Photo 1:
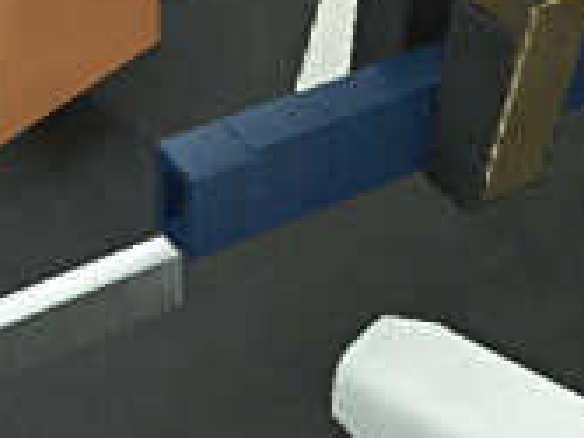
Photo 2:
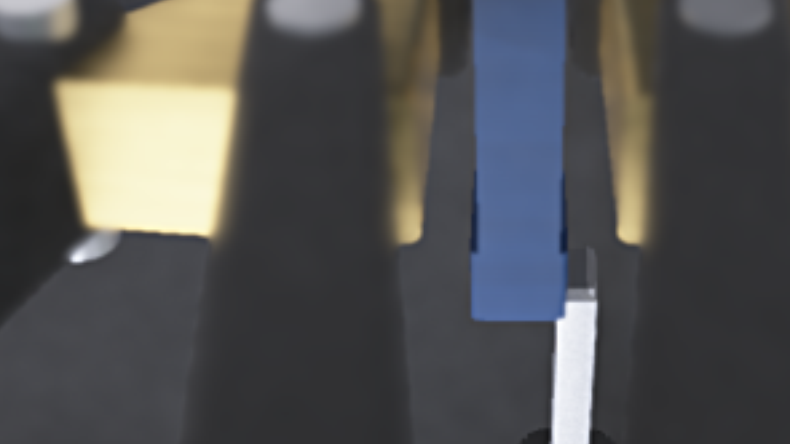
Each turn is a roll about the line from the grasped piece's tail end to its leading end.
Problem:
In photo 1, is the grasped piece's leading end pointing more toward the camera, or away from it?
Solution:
toward

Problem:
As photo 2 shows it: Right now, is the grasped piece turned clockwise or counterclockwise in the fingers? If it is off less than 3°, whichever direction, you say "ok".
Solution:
ok
